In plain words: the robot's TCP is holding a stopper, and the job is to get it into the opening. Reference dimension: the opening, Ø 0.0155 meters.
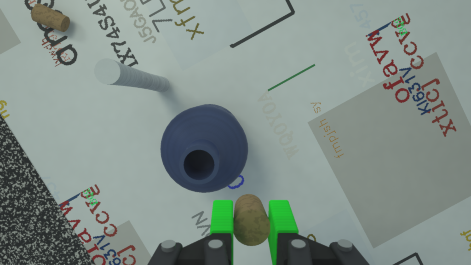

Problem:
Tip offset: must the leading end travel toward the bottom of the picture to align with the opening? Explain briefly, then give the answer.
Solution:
Leading end at x=248, y=207, opening at x=199, y=164
Gap along the axis ≈ 11.5 mm
Pushed straight in, it lands at x=246, y=200
Its miss has a component of 35.9 px toward the bottom of the picture
Scale that way ≈ 1.94 px/mm
Offset = 35.9 / 1.94 = 18.5 mm
Answer: No
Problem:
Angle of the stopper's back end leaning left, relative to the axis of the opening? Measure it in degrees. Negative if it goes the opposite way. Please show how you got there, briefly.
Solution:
Leading end at x=248, y=207
20 mm back along its center line: x=251, y=223
If it were straight, that would be at x=252, y=223
The difference has a component of 1.2 px left
At about 2.4 px/mm, that's 1.2 / 2.4 = 0.5 mm
Its back end leans asin(0.5 / 20) = 1° that way, so its leading end points right
Answer: +1
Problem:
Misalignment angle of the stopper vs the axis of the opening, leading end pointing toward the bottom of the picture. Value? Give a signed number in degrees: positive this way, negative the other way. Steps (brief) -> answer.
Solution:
Leading end at x=248, y=207
20 mm back along its center line: x=251, y=223
If it were straight, that would be at x=252, y=223
The difference has a component of 0.8 px toward the bottom of the picture
At about 2.33 px/mm, that's 0.8 / 2.33 = 0.3 mm
Its back end leans asin(0.3 / 20) = 1° that way, so its leading end points toward the top of the picture
Answer: -1
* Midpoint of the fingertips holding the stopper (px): x=250, y=219
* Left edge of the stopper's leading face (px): x=234, y=207
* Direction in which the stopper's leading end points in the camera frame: [-0.01, -0.12, 0.99]
